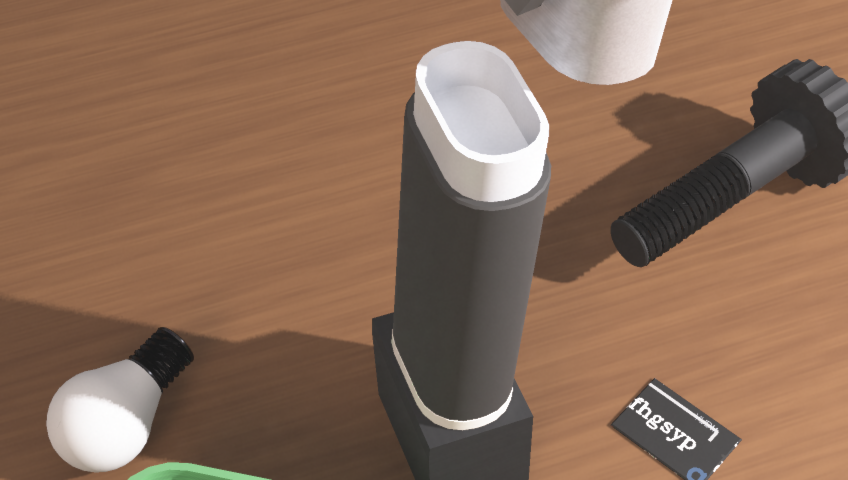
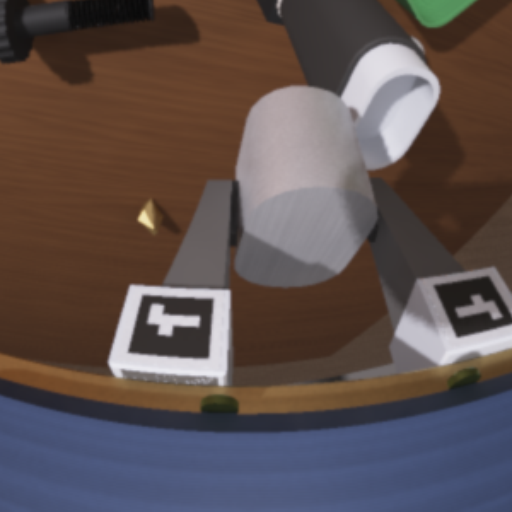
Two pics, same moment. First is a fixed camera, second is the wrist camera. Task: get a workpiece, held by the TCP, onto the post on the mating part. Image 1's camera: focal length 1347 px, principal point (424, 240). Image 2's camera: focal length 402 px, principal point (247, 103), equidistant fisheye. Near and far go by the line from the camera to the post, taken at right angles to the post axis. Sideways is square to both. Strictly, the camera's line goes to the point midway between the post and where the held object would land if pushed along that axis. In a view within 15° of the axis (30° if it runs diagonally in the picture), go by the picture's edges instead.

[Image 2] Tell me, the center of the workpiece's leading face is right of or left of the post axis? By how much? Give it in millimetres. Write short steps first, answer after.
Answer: Leading end at (291, 148), post at (390, 123)
Gap along the axis ≈ 4.4 mm
Pushed straight on, it lands at (288, 139)
Its miss has a component of 100.7 px left
Scale that way ≈ 3.19 px/mm
Offset = 100.7 / 3.19 = 31.6 mm
Final answer: left, 31.6 mm

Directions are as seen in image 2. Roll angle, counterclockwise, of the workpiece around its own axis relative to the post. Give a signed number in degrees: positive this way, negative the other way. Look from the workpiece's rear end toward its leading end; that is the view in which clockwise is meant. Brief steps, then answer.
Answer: Across its leading end, its midline runs from (241, 143) to (338, 153)
Matched to the post, that would run from (242, 139) to (336, 157)
So it's rolled about 7° counterclockwise
Final answer: 7

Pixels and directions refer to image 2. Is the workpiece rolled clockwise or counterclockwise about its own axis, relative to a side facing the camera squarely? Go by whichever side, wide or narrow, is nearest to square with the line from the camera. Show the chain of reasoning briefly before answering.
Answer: Across its leading end, its midline runs from (241, 143) to (338, 153)
Square to the camera, that would run from (241, 154) to (341, 142)
So it's rolled about 18° clockwise
Final answer: clockwise

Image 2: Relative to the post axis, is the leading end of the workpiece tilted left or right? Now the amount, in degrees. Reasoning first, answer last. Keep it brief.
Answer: Leading end at (291, 148)
30 mm back along its center line: (300, 233)
If it were straight, that would be at (312, 230)
The difference has a component of 12.3 px left
At about 3.98 px/mm, that's 12.3 / 3.98 = 3.1 mm
Its rear end leans asin(3.1 / 30) = 6° that way, so its leading end points right
Final answer: right, 6 degrees

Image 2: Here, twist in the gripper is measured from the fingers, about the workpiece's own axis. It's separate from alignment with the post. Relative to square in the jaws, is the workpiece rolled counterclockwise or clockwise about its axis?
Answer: clockwise
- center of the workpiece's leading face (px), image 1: (576, 26)
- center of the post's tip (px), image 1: (481, 99)
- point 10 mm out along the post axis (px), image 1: (485, 70)
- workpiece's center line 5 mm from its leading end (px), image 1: (580, 10)
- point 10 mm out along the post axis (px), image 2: (402, 143)
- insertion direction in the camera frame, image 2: [-0.10, -0.59, 0.80]
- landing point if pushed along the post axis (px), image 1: (574, 39)
